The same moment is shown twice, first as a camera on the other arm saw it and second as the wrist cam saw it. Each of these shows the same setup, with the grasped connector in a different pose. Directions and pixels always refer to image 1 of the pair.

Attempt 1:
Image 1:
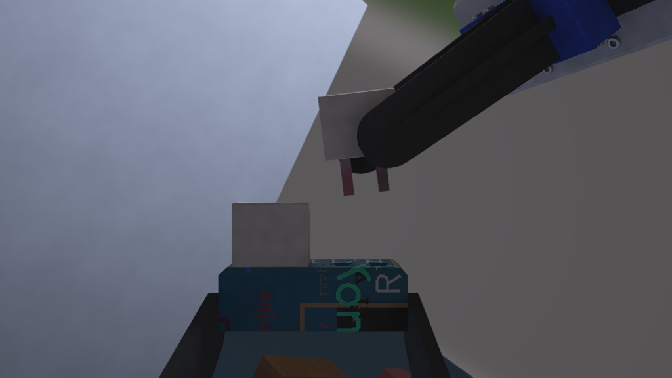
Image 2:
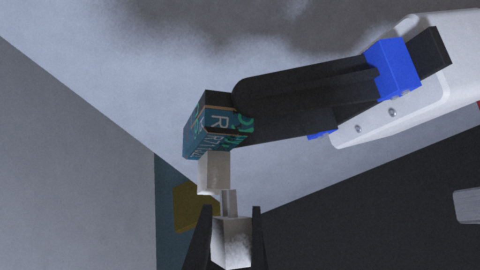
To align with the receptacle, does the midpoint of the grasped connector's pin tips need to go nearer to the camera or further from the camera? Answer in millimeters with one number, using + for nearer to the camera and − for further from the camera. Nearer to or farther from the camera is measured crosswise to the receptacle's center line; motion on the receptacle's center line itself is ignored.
+1
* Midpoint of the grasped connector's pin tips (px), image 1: (366,192)

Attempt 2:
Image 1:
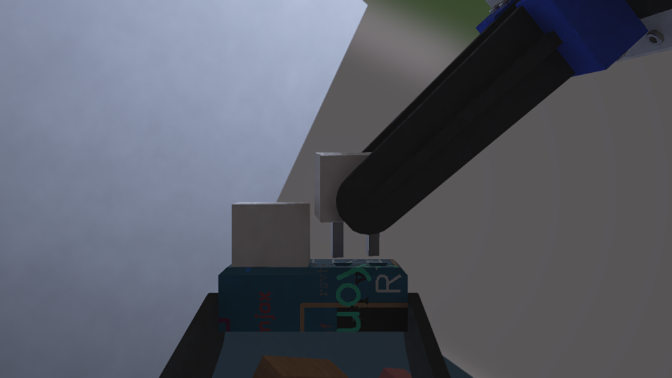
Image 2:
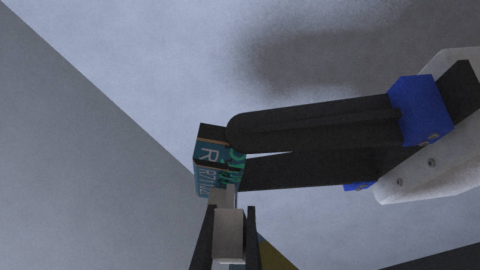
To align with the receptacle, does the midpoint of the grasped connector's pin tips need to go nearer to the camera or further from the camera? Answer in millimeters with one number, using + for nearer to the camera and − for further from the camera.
-5
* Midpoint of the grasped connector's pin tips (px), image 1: (354,255)

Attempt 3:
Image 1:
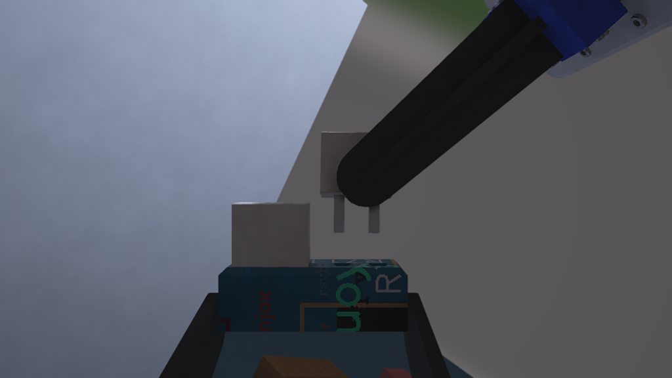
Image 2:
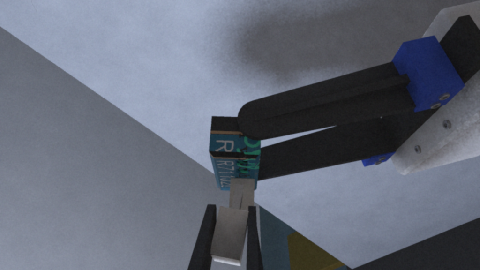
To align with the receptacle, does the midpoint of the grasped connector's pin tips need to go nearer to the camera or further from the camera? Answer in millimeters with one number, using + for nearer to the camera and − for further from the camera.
+1
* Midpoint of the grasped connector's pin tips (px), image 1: (356,232)

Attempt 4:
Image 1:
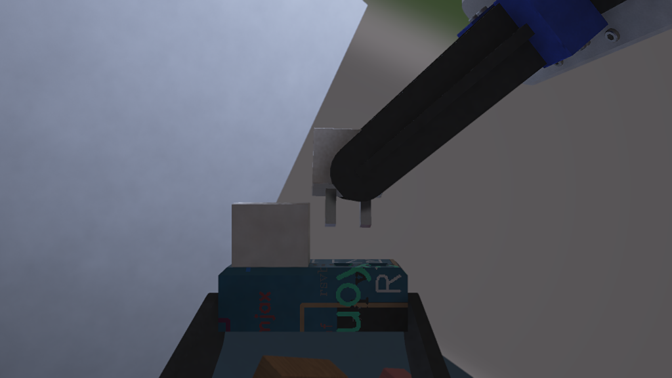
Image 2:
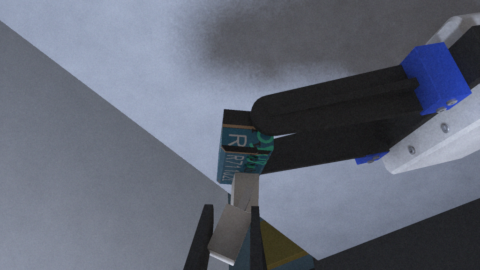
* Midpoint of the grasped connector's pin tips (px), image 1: (347,225)

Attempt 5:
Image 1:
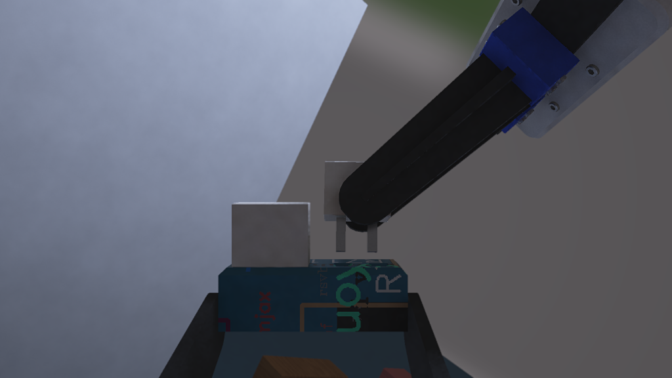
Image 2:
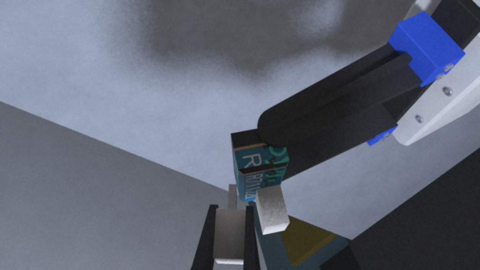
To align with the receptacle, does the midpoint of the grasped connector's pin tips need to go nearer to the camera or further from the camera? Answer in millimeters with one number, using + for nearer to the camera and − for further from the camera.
+19
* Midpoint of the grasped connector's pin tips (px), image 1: (356,251)
